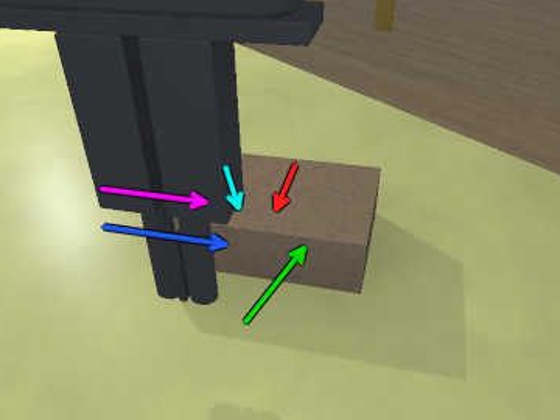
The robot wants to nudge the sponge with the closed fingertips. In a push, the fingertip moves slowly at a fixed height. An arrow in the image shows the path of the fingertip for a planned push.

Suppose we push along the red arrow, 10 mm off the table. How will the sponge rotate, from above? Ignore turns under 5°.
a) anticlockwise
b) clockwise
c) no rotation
c
